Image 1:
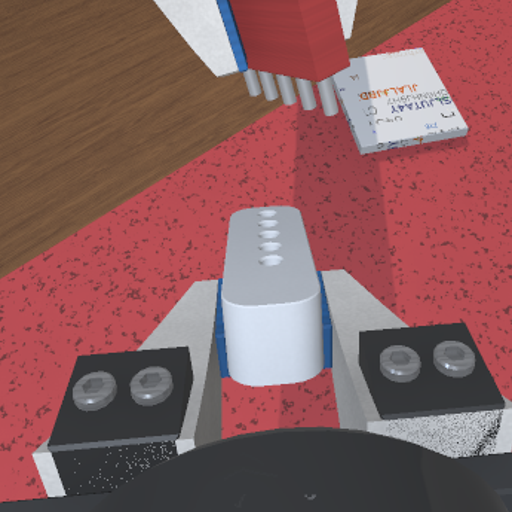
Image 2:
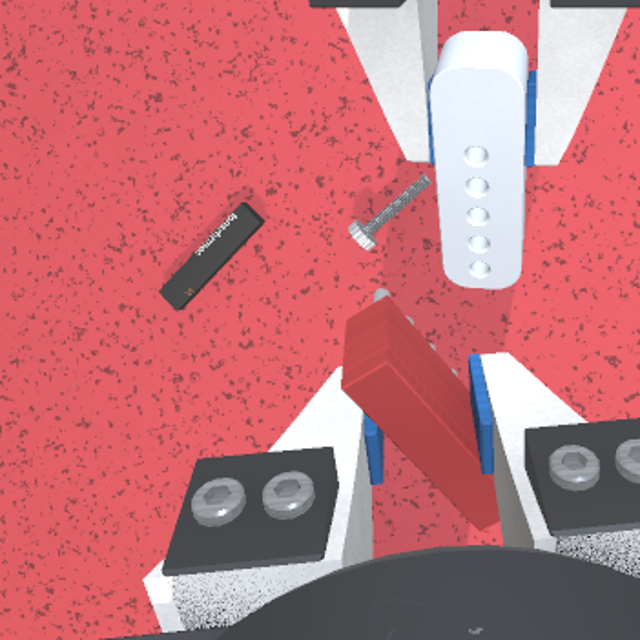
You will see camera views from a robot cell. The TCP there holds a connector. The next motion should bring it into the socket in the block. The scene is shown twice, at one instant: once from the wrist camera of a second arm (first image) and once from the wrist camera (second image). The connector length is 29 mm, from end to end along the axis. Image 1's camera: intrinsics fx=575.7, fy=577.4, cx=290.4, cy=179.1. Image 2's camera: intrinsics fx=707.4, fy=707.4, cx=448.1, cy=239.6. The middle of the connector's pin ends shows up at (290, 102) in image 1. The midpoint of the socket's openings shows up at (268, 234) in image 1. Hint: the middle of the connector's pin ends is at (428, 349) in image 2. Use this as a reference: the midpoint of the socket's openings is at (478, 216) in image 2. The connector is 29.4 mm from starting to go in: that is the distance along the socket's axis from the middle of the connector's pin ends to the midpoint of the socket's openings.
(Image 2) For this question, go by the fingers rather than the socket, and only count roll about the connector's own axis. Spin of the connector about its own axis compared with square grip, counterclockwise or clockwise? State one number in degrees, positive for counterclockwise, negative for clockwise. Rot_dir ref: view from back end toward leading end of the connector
31

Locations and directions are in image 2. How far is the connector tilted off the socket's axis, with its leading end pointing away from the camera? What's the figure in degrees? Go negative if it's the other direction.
15

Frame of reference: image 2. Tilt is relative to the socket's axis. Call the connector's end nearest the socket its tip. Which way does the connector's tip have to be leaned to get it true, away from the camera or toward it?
Toward

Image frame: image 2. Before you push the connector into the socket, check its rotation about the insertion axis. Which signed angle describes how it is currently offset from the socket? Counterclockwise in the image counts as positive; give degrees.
+31°

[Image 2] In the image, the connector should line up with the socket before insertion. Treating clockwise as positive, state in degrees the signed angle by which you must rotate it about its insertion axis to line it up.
+31°

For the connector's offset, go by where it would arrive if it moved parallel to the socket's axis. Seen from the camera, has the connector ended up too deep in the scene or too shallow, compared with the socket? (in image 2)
Too deep

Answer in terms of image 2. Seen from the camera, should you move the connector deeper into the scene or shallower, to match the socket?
Shallower

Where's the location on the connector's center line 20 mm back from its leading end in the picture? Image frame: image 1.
(268, 22)

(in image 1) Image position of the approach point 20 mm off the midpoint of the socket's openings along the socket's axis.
(262, 151)

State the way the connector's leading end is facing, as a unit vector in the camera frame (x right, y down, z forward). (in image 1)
[0.26, 0.85, 0.46]

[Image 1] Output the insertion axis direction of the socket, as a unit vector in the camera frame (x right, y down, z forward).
[0.06, 0.97, 0.25]

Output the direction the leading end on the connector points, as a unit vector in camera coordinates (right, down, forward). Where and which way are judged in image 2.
[-0.08, -0.46, 0.88]

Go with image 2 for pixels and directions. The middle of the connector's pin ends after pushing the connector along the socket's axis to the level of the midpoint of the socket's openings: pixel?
(446, 254)

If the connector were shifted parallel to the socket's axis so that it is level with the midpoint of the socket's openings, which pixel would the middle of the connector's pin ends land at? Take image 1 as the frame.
(297, 216)

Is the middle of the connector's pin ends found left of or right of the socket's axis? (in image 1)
right

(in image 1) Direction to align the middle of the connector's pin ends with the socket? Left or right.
left

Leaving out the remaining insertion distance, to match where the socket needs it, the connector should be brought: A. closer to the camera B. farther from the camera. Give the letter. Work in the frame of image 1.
A

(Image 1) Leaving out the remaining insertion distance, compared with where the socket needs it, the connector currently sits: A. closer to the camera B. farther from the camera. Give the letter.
B
